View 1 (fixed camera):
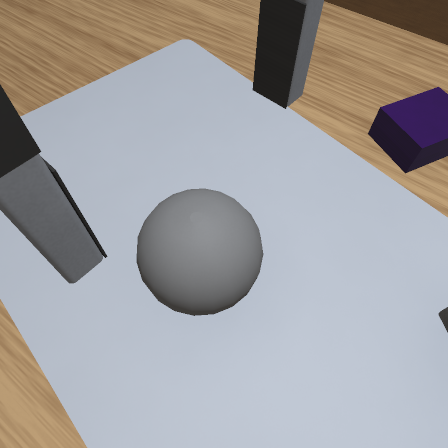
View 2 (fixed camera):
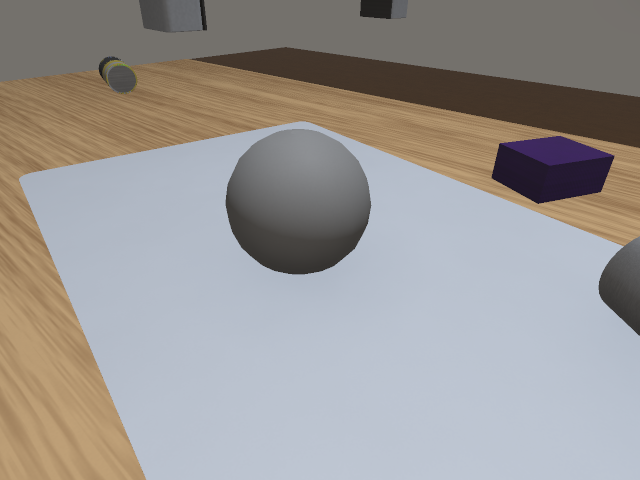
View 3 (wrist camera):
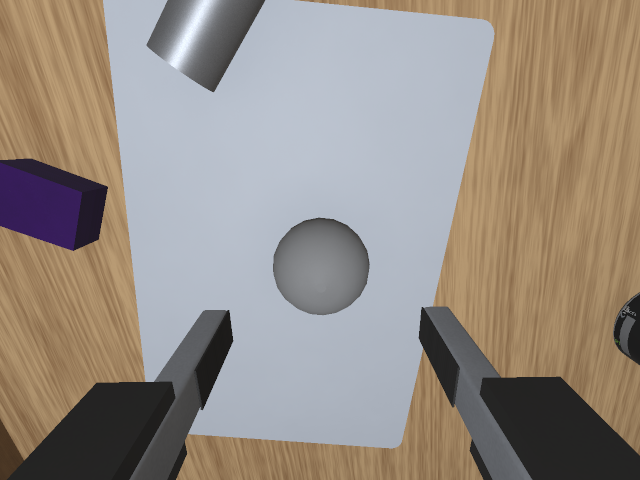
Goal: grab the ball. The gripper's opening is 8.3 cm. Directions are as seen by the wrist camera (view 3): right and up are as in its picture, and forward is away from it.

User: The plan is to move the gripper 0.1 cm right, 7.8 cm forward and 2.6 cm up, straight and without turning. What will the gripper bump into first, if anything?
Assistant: Nothing
